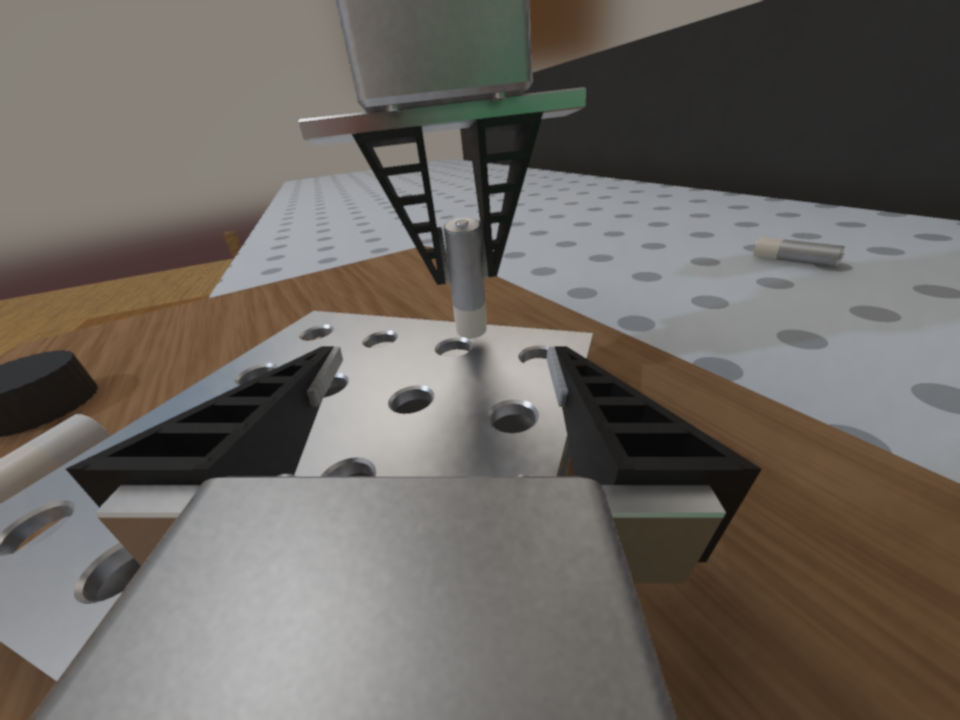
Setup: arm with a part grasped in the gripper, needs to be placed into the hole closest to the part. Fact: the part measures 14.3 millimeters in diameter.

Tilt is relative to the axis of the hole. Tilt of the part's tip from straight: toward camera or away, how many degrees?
Away, 10.8°

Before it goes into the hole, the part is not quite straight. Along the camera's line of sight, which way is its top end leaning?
Toward the camera

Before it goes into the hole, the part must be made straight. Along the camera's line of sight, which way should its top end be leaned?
Away from the camera

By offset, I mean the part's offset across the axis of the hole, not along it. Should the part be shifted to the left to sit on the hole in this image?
Yes

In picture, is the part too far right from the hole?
Yes

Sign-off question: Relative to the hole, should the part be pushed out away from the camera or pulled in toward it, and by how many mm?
In toward the camera, 5.0 mm

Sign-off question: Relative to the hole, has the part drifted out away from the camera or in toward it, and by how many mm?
Out away from the camera, 5.0 mm

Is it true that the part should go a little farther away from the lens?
No
